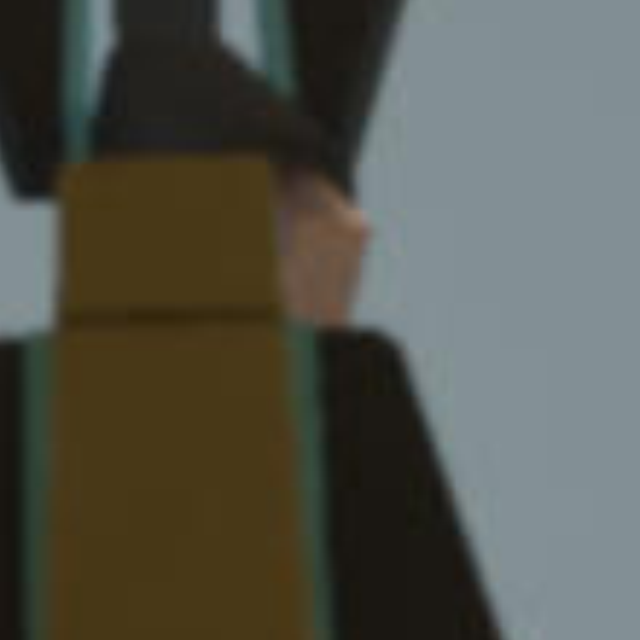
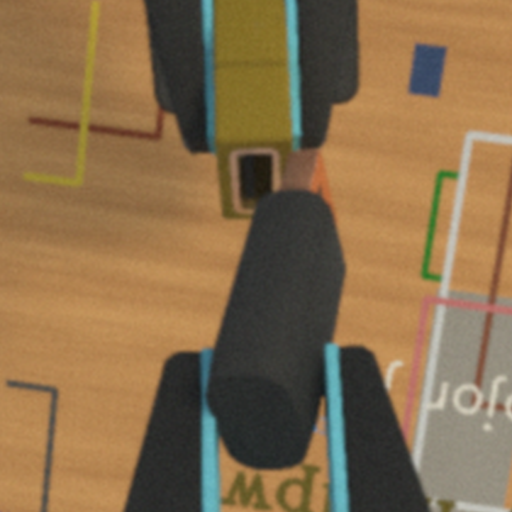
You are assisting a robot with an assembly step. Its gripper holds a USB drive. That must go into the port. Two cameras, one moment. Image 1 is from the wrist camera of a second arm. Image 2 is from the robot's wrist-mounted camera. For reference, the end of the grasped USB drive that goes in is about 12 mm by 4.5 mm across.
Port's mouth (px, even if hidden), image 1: x=168, y=302
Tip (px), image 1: x=313, y=325
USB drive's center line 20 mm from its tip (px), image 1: x=233, y=226
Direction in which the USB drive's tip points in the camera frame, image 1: [0.20, 0.40, -0.90]
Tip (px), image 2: x=313, y=187
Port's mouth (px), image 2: x=255, y=182
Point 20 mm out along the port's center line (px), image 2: x=259, y=299
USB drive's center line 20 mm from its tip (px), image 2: x=292, y=279
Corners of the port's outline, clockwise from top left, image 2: x=236, y=154, x=272, y=152, x=273, y=208, x=240, y=209
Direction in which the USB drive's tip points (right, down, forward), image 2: [0.15, -0.74, 0.65]
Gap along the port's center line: 6.3 mm
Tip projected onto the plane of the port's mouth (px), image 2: x=311, y=150
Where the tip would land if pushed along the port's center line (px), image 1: x=320, y=394

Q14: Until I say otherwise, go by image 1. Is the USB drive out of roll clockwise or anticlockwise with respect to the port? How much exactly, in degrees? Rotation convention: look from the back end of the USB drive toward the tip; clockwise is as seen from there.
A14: Anticlockwise, 15°

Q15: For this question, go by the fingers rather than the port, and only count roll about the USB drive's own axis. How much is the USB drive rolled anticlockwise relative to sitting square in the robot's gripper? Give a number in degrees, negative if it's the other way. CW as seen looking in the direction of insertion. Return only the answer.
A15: 13

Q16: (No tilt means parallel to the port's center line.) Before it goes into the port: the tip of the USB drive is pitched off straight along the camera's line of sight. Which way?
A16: Toward the lens

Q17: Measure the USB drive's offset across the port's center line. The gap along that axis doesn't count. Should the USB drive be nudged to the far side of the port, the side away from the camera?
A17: No

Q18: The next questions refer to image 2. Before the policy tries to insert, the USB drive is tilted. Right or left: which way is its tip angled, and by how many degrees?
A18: Right, 11 degrees

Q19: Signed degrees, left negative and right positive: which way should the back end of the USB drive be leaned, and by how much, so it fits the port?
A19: +11°

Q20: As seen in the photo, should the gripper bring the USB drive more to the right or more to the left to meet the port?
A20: It should bring it more to the left.

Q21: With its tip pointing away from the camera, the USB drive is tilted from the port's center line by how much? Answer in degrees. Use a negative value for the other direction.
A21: 18

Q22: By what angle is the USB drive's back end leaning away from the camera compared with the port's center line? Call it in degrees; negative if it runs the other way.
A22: -18
